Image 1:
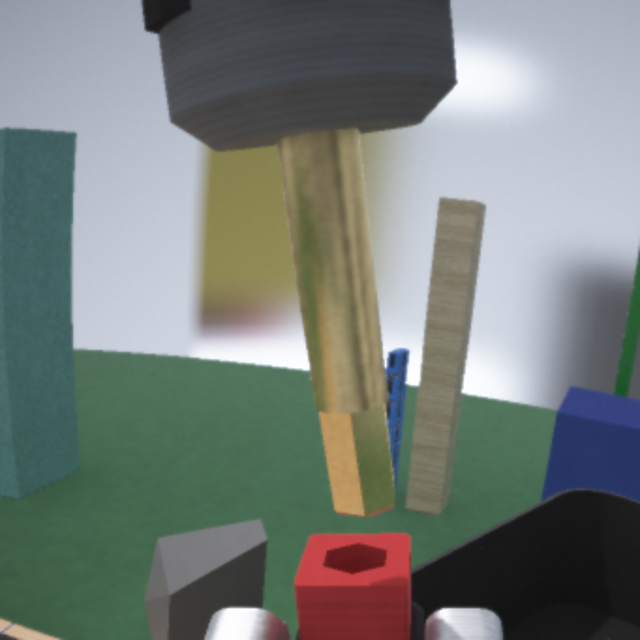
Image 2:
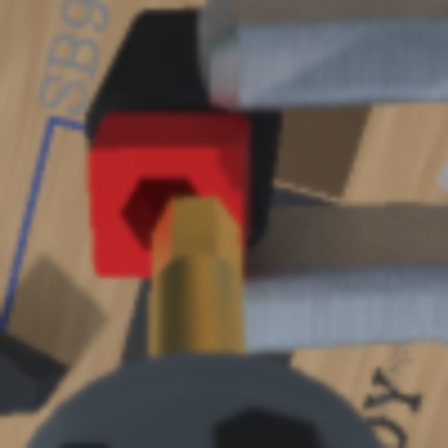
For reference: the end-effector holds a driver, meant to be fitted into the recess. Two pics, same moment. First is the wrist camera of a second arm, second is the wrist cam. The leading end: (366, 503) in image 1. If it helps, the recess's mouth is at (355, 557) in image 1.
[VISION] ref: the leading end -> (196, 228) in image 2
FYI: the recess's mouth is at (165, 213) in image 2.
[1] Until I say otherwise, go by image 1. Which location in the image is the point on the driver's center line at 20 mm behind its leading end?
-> (336, 287)
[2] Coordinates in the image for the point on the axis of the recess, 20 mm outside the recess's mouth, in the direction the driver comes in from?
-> (347, 358)
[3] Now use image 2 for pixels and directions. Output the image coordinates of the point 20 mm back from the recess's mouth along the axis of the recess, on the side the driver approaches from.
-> (134, 322)
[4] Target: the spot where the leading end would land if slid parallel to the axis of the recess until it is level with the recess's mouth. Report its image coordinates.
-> (204, 194)
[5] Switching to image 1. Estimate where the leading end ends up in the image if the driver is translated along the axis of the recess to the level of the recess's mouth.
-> (368, 571)
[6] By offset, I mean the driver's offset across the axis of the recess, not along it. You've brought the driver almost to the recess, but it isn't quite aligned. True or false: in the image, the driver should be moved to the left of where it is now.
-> True
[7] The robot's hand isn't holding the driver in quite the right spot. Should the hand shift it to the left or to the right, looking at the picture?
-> It should shift it to the left.
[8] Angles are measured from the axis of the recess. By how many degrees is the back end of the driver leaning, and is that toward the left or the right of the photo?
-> 5.4°, toward the left.
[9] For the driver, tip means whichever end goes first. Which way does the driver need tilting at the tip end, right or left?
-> Left
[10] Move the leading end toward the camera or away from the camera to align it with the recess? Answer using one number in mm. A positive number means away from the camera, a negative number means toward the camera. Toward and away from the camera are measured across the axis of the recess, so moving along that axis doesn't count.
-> +3.2
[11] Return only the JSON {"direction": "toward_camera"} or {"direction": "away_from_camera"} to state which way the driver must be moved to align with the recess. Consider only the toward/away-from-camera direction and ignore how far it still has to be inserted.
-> {"direction": "away_from_camera"}
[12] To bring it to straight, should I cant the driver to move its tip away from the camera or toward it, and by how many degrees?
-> Tip toward the camera, 4.9°
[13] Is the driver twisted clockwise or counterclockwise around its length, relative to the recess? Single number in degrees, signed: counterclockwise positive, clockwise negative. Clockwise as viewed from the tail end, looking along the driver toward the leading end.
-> +2.2
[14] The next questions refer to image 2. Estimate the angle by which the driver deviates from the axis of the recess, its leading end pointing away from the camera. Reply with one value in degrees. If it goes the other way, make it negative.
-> -3.3
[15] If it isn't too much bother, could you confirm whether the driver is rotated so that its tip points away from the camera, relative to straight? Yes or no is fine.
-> No
